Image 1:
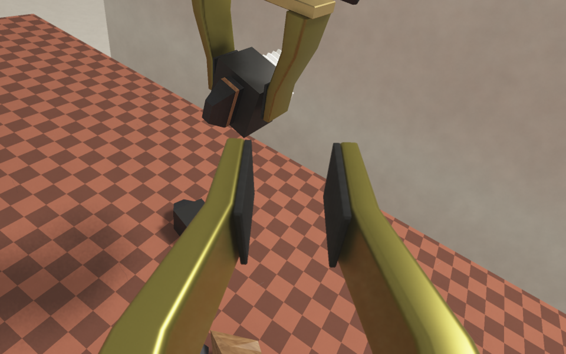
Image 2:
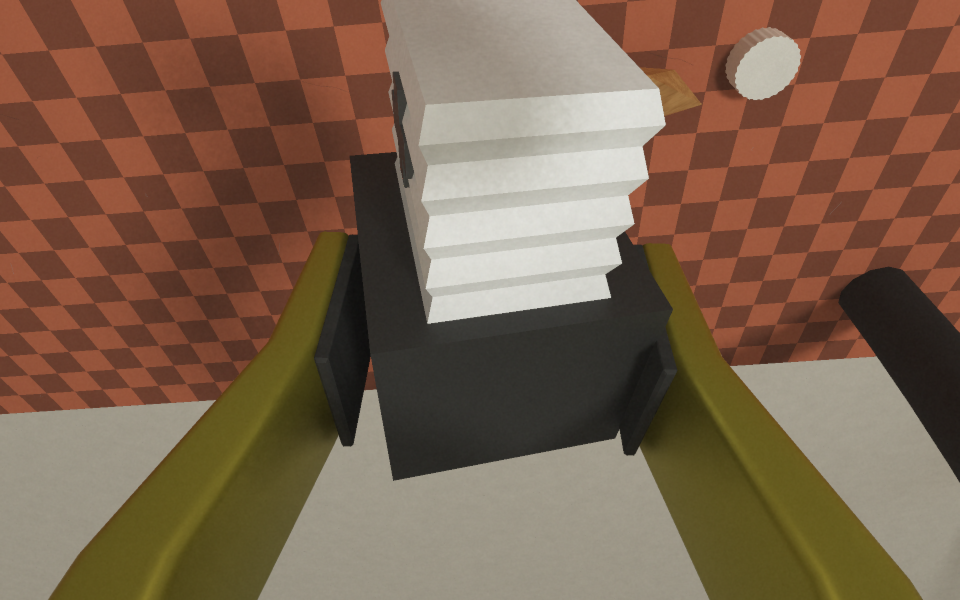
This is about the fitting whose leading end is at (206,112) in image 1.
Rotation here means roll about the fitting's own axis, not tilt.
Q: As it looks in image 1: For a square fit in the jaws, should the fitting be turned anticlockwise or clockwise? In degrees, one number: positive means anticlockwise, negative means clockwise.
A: 13.6
